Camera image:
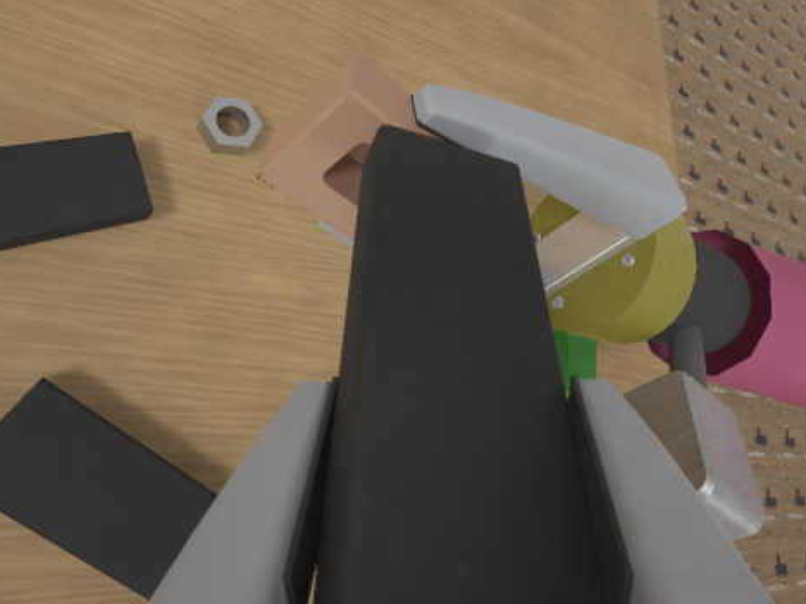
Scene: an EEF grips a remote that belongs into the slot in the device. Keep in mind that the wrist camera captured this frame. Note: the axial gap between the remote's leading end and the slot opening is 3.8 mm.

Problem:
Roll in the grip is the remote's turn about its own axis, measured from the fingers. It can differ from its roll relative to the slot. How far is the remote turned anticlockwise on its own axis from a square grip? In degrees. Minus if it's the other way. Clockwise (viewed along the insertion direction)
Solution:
-24
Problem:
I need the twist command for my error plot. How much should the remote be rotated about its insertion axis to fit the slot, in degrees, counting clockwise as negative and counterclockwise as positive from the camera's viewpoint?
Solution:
-24°
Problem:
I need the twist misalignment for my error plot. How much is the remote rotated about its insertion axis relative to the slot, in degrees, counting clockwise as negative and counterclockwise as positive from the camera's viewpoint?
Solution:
24°
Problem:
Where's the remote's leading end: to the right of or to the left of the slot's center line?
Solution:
Right
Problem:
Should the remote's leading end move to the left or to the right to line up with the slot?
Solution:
Left
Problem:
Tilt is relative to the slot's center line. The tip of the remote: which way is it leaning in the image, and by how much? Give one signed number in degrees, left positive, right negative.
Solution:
2°
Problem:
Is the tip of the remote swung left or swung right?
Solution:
It's swung left.
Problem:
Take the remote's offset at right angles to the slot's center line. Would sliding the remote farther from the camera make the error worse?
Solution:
No
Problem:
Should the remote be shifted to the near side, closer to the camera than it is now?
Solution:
No
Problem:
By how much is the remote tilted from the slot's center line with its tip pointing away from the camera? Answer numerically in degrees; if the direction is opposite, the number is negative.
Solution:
-2
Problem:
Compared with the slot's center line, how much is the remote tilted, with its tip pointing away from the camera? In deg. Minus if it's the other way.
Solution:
-2
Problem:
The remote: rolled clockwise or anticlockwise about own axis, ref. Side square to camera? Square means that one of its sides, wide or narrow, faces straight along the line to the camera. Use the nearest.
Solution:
Clockwise
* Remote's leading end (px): (441, 168)
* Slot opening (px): (396, 200)
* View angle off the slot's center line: 42°
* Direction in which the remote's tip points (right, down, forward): [-0.02, -0.66, 0.75]
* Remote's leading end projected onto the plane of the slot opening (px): (441, 159)
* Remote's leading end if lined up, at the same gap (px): (395, 209)
